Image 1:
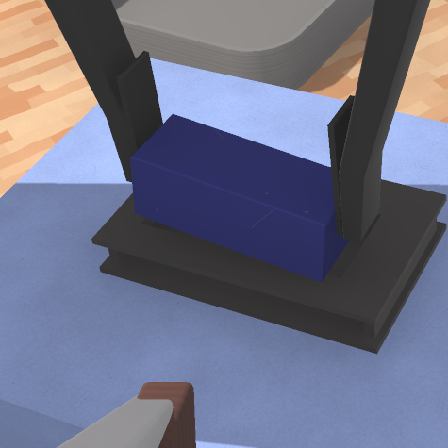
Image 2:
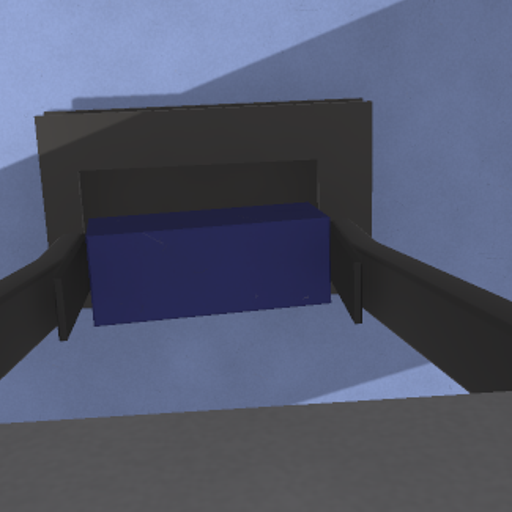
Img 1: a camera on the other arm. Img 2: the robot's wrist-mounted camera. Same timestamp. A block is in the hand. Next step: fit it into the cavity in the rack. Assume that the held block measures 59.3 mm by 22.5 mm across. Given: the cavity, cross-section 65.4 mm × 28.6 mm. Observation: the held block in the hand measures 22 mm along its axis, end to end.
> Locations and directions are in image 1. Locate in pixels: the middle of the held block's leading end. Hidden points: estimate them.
[245, 224]

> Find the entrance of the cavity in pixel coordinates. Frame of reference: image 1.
[260, 219]

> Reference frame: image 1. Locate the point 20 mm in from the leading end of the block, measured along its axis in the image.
[245, 171]

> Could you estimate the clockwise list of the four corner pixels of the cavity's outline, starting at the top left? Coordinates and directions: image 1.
[189, 166], [381, 214], [341, 278], [140, 223]

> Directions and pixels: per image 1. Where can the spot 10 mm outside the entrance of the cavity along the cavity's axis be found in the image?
[256, 193]

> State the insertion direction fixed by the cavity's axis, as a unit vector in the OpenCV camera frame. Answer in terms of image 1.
[0.04, 0.77, 0.63]

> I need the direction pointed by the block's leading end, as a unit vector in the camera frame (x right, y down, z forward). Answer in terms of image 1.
[-0.07, 0.76, 0.65]

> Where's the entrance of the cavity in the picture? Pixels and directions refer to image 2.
[201, 216]

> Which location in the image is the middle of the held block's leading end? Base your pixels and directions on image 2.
[203, 249]

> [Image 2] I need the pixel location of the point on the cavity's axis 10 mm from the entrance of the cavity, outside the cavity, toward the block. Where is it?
[201, 224]

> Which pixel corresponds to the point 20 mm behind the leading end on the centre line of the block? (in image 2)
[212, 269]

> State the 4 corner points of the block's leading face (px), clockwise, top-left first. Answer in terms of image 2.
[90, 219], [305, 203], [307, 277], [97, 297]

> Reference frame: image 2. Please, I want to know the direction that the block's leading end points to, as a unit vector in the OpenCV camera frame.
[-0.17, -0.21, 0.96]

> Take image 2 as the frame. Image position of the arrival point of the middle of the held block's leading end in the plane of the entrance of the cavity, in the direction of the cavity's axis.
[203, 245]

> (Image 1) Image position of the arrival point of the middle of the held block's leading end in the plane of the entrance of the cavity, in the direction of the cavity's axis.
[247, 236]

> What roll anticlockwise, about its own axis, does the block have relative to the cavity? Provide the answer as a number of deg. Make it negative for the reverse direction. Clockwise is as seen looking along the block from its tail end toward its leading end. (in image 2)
0.0

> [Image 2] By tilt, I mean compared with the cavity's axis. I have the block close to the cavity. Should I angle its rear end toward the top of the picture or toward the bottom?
Bottom

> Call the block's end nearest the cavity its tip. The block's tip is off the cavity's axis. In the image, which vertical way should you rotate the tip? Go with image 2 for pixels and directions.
Up

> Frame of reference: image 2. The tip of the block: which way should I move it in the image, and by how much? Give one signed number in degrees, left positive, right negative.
-6.7°

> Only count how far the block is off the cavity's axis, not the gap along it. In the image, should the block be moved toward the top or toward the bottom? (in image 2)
Top

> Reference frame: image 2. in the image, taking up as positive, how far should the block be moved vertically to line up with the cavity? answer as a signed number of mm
+8.4 mm

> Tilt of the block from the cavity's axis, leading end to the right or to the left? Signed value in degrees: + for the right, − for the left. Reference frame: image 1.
-6.4

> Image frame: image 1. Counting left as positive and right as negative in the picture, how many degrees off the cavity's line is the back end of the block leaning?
-6.4°

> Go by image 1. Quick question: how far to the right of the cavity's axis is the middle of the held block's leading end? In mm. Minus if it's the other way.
-4.7

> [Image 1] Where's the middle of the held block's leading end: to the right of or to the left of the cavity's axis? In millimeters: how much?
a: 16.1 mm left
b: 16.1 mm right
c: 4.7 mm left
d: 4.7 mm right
c
